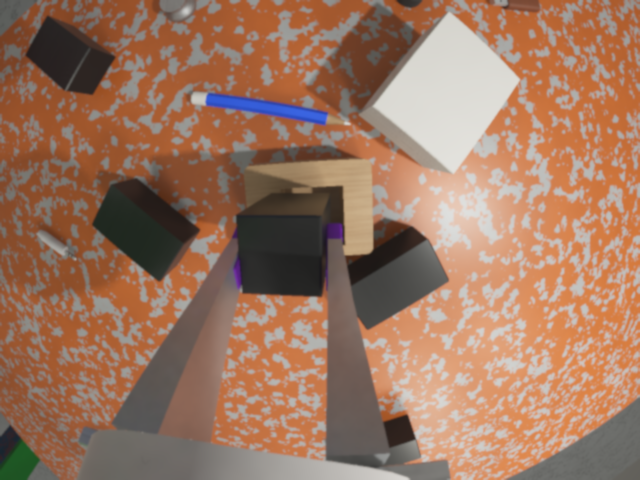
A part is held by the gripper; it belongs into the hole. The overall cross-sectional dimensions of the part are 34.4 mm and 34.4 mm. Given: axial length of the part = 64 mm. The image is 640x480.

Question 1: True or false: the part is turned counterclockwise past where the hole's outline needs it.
False
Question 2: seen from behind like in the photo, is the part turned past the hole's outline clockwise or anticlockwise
clockwise
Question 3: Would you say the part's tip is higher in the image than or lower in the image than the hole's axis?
Lower
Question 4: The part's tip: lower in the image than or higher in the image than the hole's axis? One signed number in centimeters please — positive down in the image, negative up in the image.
0.2
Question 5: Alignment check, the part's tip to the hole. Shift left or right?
Right
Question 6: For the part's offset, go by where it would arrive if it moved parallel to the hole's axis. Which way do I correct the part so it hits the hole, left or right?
right
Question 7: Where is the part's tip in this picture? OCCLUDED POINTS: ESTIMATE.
(301, 221)
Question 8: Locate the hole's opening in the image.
(313, 217)
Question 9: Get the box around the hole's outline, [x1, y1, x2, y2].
[280, 185, 345, 248]
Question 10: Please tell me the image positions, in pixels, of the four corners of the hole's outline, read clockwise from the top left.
(280, 189), (343, 185), (345, 245), (285, 248)
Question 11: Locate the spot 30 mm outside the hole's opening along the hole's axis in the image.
(314, 230)
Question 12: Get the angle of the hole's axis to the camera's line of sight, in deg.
13
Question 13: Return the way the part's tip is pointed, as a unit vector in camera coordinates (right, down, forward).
[0.09, -0.27, 0.96]
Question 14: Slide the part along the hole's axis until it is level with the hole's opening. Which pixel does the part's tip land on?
(301, 221)
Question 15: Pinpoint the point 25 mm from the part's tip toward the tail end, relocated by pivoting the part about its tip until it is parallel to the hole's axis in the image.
(299, 233)
